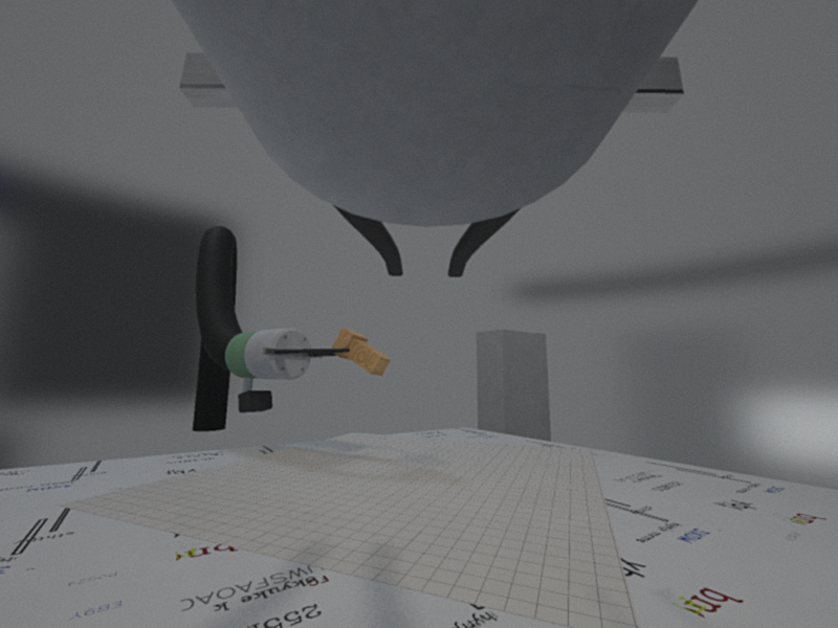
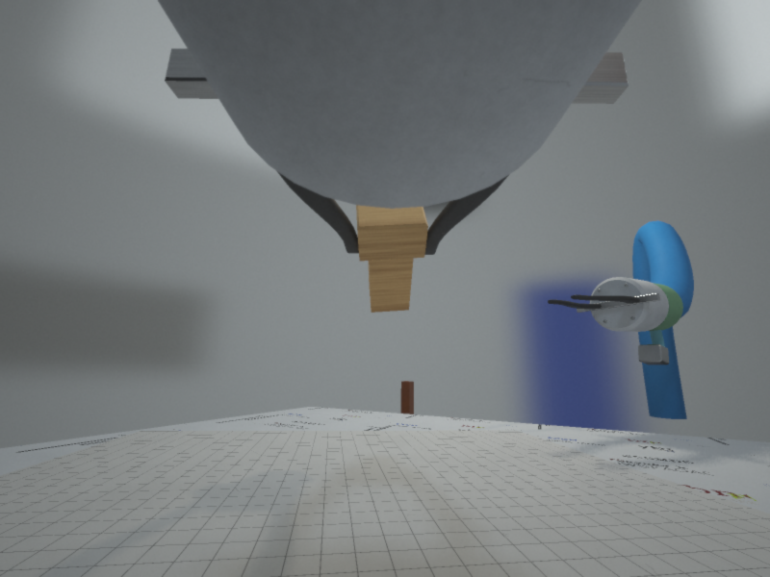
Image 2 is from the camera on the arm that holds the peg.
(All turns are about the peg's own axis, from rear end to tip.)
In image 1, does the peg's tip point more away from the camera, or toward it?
Toward
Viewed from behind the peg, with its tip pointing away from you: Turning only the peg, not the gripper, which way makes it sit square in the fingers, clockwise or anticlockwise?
Clockwise
